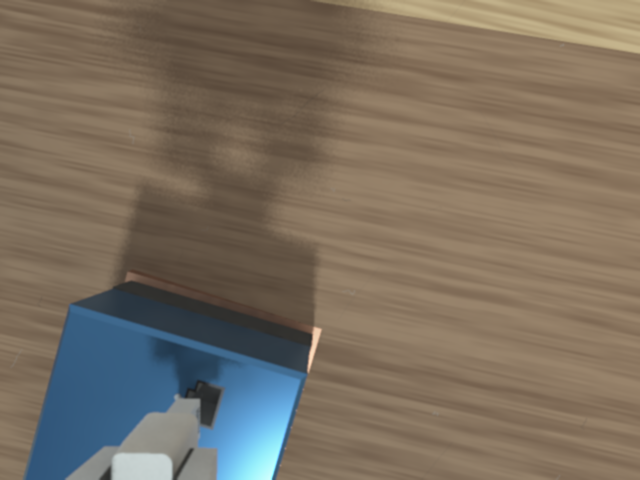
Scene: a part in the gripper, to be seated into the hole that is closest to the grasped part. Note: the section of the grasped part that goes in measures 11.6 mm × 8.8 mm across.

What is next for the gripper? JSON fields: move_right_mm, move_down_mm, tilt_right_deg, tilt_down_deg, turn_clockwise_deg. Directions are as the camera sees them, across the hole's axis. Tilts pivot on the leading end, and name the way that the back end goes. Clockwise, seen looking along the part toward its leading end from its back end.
{"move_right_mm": 3.0, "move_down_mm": -1.0, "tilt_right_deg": 0, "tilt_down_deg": 0, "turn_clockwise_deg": 16}
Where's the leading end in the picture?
(188, 417)
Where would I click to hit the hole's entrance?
(205, 404)
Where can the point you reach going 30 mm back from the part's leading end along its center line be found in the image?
(149, 476)
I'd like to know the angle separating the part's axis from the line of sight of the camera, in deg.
29°
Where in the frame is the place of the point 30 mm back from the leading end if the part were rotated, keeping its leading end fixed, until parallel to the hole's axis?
(149, 476)
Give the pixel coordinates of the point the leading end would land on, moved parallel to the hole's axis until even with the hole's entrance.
(195, 407)
